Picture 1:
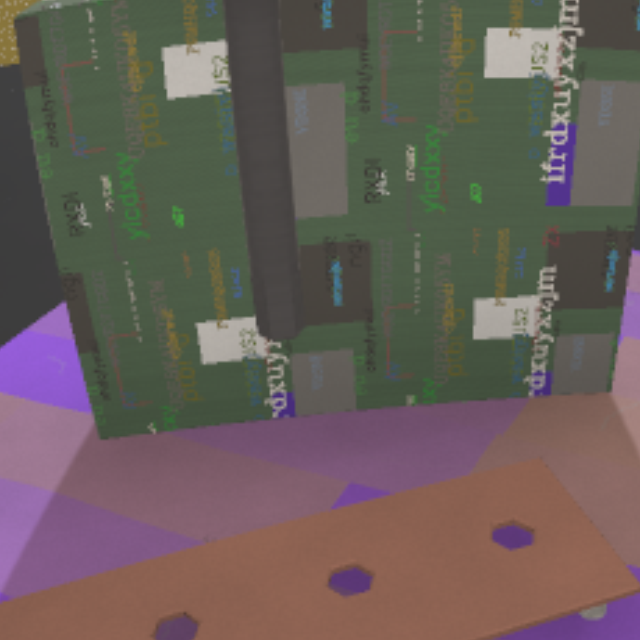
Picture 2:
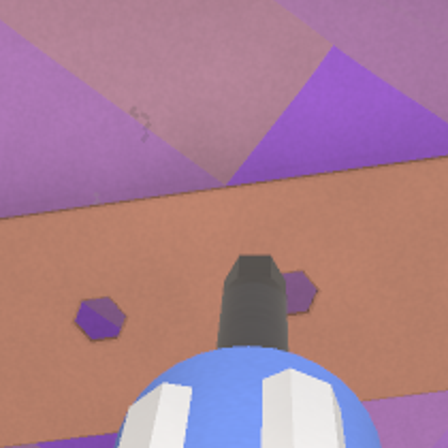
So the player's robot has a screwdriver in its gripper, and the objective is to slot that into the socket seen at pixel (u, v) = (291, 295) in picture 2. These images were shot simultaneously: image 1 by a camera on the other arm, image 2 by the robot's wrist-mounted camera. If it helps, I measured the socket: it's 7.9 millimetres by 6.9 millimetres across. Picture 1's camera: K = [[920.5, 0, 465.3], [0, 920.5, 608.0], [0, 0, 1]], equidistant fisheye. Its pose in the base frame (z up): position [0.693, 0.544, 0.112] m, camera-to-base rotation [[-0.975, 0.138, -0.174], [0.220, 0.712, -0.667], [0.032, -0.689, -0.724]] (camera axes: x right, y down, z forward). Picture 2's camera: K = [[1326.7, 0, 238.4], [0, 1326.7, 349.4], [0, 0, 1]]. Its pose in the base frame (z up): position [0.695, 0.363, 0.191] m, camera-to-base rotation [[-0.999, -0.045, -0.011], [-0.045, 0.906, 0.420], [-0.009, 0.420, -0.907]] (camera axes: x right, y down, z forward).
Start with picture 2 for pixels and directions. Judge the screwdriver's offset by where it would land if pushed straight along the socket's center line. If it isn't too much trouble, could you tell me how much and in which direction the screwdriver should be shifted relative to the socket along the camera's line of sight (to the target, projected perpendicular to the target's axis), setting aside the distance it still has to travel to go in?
17.2 mm away from the camera
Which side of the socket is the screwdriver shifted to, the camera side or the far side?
The camera side, 17.2 mm.
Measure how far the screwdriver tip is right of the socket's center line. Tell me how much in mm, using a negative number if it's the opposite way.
-4.7
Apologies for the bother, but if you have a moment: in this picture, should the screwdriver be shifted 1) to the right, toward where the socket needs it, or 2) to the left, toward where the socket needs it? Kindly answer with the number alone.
1
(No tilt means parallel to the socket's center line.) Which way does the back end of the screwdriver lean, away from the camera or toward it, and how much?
Toward the camera, 6 degrees.
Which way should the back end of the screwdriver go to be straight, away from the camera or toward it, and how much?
Away from the camera, 6 degrees.
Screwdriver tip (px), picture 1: [282, 333]
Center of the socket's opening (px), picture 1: [350, 577]
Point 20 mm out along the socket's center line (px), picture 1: [342, 479]
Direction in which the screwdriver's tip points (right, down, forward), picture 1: [0.01, 0.75, 0.66]
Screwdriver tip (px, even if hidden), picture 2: [255, 279]
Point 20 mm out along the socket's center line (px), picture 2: [295, 352]
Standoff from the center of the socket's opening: 36.1 mm
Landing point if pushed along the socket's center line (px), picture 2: [254, 185]
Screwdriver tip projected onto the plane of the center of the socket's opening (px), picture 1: [301, 516]
